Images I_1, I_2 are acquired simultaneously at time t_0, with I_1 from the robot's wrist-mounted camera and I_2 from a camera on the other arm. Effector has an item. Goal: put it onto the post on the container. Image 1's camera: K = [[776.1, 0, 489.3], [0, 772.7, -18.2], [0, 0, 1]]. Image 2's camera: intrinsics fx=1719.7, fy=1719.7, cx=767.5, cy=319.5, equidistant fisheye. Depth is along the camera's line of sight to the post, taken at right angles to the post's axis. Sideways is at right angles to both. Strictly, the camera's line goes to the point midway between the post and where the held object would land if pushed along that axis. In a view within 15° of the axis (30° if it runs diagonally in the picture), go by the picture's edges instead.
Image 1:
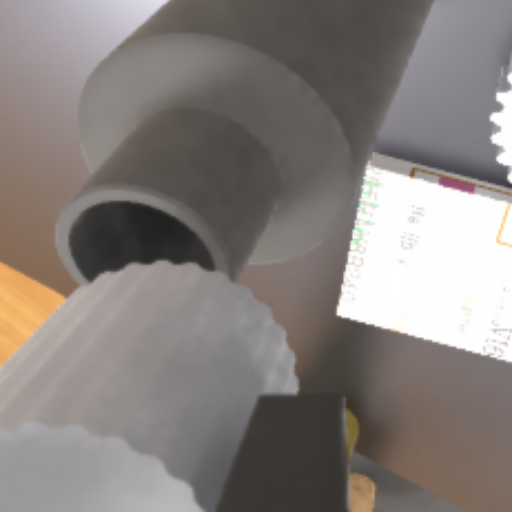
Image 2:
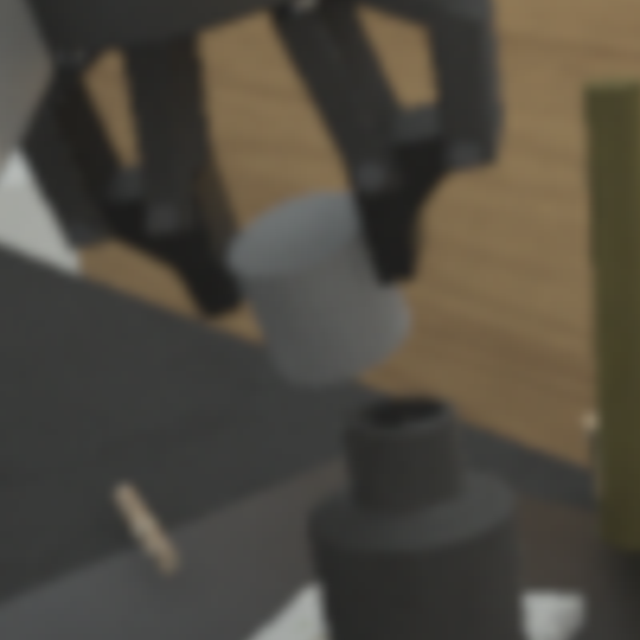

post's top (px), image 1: (142, 260)
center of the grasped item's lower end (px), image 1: (165, 385)
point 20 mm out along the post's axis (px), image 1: (16, 439)
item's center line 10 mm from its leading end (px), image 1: (119, 463)
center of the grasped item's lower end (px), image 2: (342, 340)
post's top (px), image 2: (398, 412)
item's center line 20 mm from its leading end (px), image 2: (301, 242)
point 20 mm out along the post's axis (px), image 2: (385, 296)
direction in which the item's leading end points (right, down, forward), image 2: [0.21, 0.79, 0.57]
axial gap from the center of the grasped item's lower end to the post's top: 12 mm
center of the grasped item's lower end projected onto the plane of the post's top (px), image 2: (351, 410)
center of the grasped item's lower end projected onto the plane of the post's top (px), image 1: (223, 282)
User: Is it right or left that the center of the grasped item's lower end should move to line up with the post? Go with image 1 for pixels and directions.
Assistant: left
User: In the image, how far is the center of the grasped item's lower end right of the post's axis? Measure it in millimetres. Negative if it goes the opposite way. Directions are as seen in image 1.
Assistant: 8
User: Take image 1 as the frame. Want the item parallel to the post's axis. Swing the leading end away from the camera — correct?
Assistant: no
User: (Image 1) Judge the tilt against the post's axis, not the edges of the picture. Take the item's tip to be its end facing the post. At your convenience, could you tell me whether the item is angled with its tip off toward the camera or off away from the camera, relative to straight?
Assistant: Away
